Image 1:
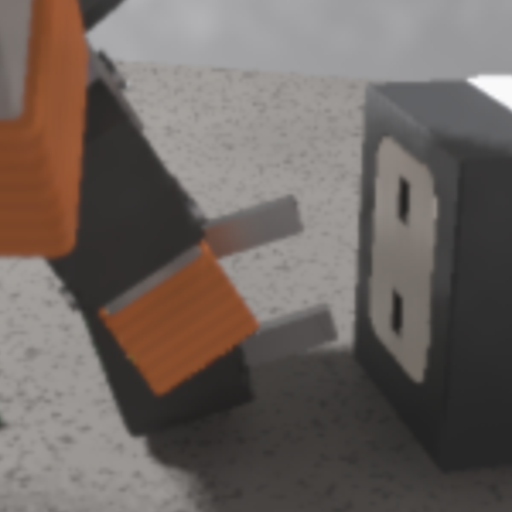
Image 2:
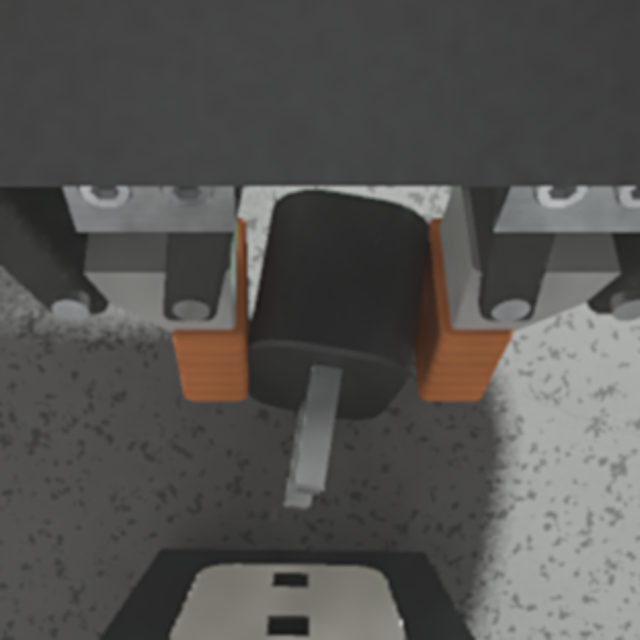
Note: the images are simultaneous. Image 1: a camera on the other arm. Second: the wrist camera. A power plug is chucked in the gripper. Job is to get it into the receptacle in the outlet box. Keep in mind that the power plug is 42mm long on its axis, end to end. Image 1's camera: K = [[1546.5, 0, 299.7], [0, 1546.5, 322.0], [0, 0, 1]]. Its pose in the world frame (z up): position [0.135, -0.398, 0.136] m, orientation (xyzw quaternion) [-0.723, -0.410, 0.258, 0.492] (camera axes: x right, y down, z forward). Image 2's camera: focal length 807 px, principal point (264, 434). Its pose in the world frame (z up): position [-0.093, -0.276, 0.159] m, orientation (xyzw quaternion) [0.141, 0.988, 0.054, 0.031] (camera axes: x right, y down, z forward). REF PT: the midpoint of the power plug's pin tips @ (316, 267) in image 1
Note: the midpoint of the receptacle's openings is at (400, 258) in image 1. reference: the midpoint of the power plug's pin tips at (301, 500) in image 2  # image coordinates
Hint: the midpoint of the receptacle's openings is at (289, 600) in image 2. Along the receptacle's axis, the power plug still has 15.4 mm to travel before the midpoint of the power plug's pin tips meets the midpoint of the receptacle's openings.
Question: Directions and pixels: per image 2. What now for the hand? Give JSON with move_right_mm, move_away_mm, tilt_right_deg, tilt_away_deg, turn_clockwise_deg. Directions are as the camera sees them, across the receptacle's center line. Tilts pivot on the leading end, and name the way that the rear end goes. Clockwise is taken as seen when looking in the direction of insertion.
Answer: {"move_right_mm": -1.7, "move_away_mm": -1.3, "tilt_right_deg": -9, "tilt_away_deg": -18, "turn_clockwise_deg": 3}
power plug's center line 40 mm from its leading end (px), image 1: (108, 333)
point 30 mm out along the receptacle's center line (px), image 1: (241, 269)
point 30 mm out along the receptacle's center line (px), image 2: (290, 406)
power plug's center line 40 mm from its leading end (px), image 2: (340, 259)
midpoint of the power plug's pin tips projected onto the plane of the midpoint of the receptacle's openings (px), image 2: (300, 598)
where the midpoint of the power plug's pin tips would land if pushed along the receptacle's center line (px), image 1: (396, 261)
